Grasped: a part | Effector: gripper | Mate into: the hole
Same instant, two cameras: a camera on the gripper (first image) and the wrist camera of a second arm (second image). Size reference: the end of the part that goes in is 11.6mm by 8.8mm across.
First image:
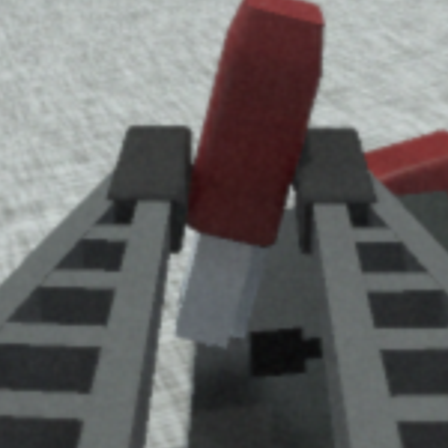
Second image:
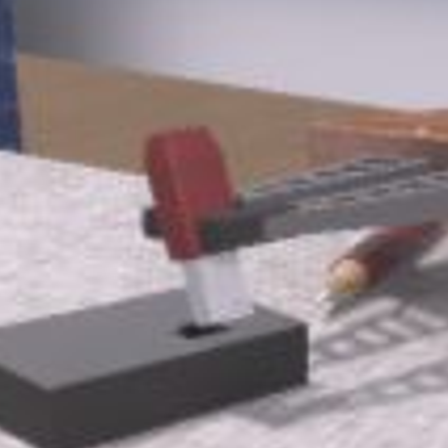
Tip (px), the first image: (201, 322)
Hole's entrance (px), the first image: (276, 351)
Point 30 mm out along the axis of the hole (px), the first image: (252, 133)
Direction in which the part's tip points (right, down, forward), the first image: [-0.25, 0.95, 0.20]
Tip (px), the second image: (225, 320)
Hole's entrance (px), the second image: (201, 330)
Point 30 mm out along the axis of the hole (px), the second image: (198, 203)
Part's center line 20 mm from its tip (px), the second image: (202, 233)
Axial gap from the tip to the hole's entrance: 0.52 cm
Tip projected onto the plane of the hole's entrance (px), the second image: (225, 341)
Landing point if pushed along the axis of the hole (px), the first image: (206, 356)

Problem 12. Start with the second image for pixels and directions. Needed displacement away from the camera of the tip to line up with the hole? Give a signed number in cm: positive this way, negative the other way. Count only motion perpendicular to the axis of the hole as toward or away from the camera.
0.74

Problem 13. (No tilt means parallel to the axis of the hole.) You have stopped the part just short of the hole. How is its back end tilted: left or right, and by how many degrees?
Left, 13°

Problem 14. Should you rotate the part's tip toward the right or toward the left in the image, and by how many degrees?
Toward the left, 13°

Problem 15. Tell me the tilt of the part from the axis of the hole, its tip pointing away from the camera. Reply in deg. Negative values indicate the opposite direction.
-15

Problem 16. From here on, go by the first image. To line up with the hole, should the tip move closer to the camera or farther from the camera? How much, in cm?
0.10 cm closer

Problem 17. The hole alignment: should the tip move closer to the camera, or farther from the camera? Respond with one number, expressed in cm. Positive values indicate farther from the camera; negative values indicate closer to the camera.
-0.10
